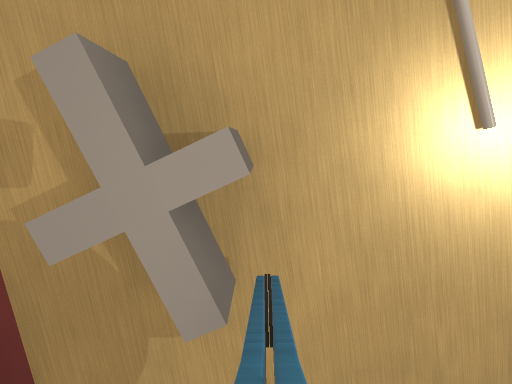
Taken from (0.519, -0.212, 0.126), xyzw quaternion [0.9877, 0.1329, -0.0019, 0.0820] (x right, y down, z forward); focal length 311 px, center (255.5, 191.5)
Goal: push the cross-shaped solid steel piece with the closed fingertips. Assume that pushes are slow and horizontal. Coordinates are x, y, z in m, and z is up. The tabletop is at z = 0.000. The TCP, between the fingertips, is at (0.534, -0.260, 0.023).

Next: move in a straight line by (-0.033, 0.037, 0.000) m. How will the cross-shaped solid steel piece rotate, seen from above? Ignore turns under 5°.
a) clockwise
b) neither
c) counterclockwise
c

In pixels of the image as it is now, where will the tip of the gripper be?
(200, 160)

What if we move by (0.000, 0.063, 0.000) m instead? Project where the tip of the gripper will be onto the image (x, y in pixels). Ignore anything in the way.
(320, 107)

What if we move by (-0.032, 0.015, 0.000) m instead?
(188, 221)

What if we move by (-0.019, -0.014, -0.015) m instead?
(213, 286)

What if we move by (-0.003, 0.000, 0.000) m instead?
(260, 282)

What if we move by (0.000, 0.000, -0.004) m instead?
(267, 279)

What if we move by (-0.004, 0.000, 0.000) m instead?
(256, 281)
